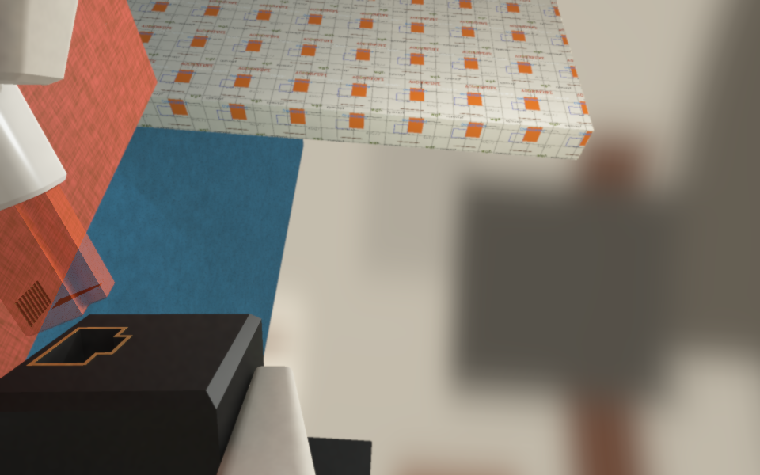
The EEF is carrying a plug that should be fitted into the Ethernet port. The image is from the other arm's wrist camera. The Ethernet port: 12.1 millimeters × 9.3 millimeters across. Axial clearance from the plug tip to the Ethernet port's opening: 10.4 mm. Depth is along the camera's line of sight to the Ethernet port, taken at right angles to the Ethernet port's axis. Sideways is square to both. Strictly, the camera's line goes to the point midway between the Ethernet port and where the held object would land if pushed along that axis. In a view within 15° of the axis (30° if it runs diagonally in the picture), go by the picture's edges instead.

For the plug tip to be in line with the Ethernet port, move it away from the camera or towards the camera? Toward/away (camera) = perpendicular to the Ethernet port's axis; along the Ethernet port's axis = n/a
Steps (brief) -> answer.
Tip at (69, 307), Ethernet port at (81, 344)
Gap along the axis ≈ 10.4 mm
Pushed straight in, it lands at (80, 378)
Its miss has a component of 32.5 px towards the camera
Scale that way ≈ 2.8 px/mm
Offset = 32.5 / 2.8 = 11.6 mm
Final answer: away
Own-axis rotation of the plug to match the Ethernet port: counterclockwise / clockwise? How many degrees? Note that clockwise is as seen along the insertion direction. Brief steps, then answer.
Across its tip, its midline runs from (35, 320) to (103, 294)
Matched to the Ethernet port, that would run from (39, 316) to (100, 297)
So it's rolled about 14° counterclockwise
Final answer: clockwise, 14 degrees
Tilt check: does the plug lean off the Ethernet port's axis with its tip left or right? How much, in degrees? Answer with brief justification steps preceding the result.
Tip at (69, 307)
10 mm back along its center line: (27, 240)
If it were straight, that would be at (58, 233)
The difference has a component of 32.0 px left
At about 9.66 px/mm, that's 32.0 / 9.66 = 3.3 mm
Its back end leans asin(3.3 / 10) = 19° that way, so its tip points right
Final answer: right, 19 degrees
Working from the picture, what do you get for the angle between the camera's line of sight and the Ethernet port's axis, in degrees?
68 degrees
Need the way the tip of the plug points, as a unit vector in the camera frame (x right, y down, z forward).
[0.29, 0.88, 0.37]
